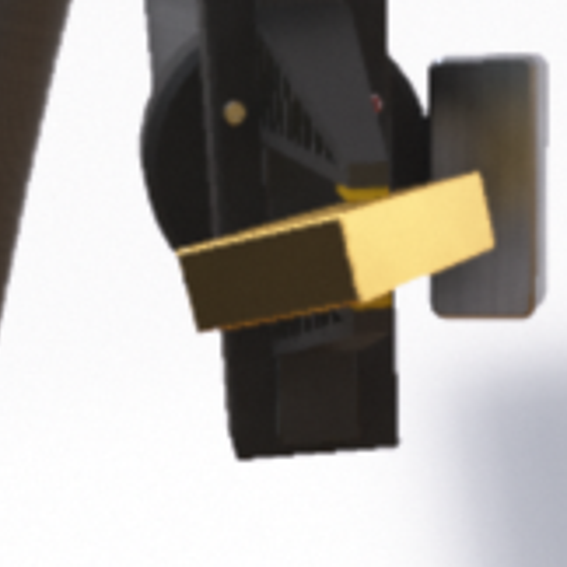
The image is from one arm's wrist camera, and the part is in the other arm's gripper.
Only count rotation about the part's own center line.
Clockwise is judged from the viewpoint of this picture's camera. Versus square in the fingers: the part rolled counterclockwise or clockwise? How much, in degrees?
13 degrees counterclockwise
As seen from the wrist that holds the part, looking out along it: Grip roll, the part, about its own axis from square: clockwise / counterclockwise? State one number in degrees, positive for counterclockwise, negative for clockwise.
-13
